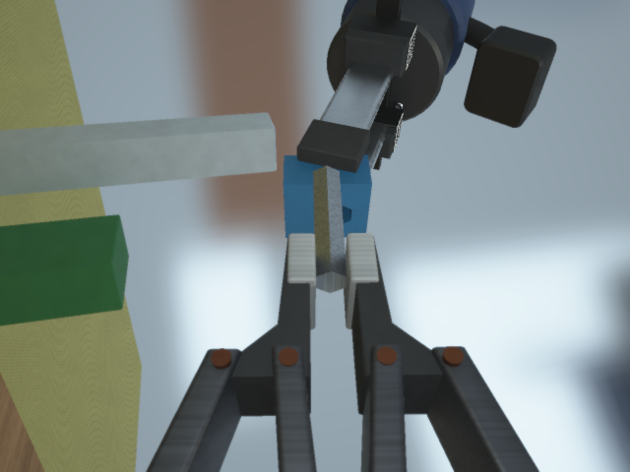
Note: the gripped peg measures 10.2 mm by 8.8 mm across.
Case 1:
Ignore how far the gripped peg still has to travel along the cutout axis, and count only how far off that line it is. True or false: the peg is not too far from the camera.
True
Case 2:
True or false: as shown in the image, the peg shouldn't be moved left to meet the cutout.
True
